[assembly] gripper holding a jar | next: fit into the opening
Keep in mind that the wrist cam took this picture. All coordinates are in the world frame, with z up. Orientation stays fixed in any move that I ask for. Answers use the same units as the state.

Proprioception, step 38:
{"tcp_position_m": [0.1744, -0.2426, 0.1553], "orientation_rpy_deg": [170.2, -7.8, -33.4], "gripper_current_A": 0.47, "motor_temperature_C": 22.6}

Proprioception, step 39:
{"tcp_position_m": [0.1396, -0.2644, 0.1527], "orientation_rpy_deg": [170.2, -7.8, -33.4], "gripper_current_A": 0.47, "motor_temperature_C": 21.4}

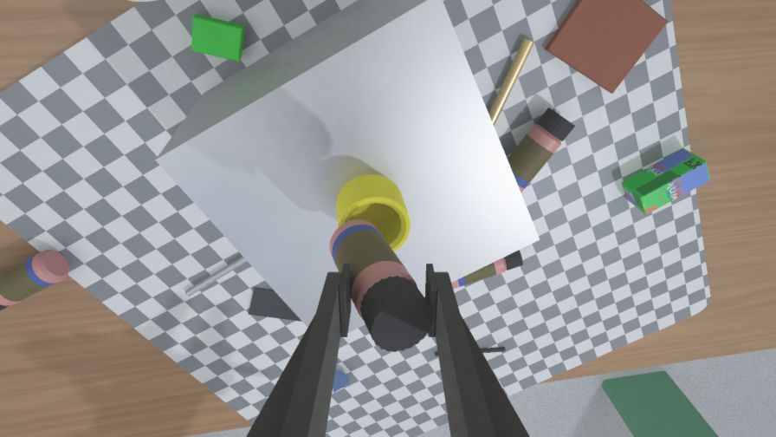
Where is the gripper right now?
[0.1396, -0.2644, 0.1527]
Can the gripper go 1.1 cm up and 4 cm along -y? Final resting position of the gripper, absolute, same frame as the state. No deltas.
[0.1396, -0.3044, 0.1637]
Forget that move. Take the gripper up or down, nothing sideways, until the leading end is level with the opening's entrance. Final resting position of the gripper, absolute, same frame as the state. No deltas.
[0.1396, -0.2644, 0.1500]
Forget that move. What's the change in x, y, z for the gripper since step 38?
[-0.0348, -0.0218, -0.0026]
